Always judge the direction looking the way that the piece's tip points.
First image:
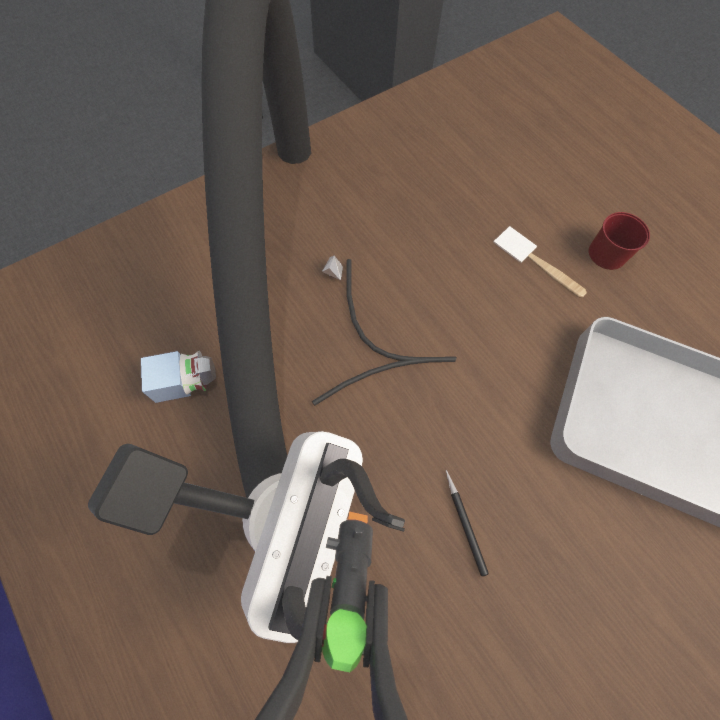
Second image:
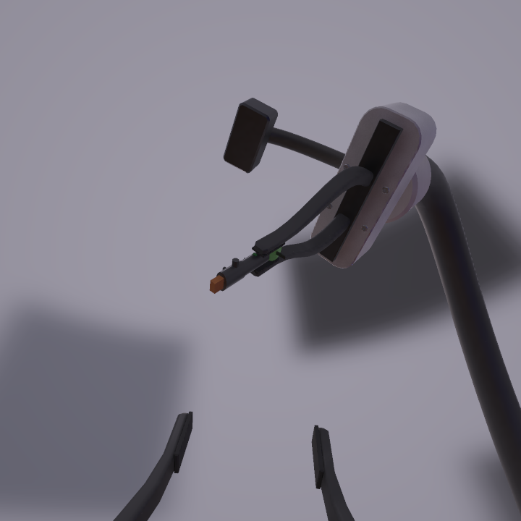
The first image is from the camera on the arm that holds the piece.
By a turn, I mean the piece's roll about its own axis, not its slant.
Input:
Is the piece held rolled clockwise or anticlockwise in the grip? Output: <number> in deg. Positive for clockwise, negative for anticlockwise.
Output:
8

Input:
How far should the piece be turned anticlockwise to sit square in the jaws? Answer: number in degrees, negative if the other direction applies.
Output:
8
